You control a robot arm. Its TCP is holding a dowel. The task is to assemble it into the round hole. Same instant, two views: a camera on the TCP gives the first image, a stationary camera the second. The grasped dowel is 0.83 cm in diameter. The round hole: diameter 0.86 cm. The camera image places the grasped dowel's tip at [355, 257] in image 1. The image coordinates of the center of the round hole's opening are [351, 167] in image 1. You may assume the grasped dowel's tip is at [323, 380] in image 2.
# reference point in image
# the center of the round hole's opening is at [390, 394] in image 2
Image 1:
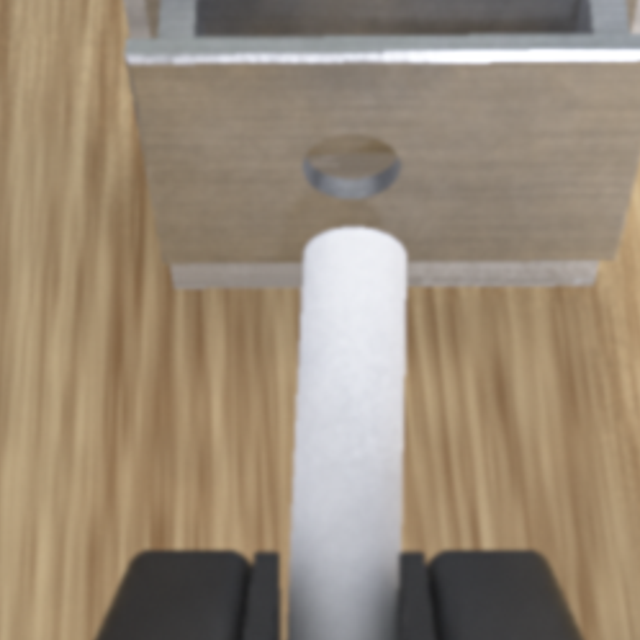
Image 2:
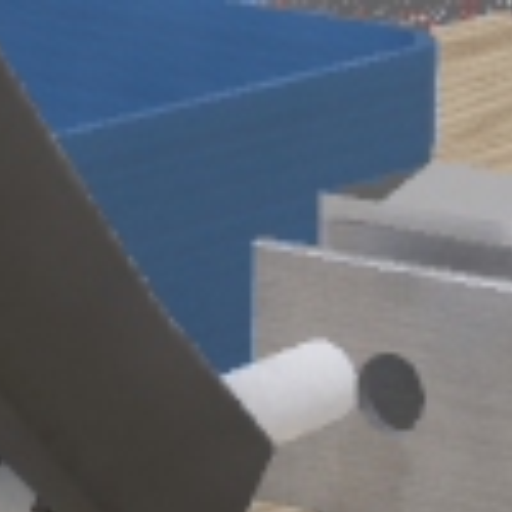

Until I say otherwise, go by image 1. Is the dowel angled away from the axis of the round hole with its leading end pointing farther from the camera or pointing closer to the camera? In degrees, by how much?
Closer, 4°
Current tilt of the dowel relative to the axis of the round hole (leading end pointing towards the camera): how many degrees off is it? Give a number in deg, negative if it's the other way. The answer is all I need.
+4
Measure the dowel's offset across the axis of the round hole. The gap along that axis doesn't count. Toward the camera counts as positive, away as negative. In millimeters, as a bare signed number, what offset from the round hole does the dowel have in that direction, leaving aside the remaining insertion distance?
3.8
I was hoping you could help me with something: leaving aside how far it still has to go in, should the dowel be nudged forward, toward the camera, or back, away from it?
back
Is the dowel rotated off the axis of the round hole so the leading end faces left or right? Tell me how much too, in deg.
Right, 2°
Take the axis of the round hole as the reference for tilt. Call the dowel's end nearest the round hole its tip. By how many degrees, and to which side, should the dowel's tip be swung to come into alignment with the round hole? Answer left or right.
2 degrees, left
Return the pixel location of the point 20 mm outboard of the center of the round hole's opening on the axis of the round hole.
[352, 361]
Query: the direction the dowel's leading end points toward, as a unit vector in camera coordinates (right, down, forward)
[0.03, -0.92, 0.40]
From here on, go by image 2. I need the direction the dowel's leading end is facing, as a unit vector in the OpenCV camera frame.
[0.62, -0.35, 0.70]
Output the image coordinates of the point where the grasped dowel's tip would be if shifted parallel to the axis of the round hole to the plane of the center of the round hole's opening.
[393, 358]
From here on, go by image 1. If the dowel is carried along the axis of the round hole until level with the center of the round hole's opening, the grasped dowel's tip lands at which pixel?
[354, 138]
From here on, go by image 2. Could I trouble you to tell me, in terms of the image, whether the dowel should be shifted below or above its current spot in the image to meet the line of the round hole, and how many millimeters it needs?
Below, 3.4 mm
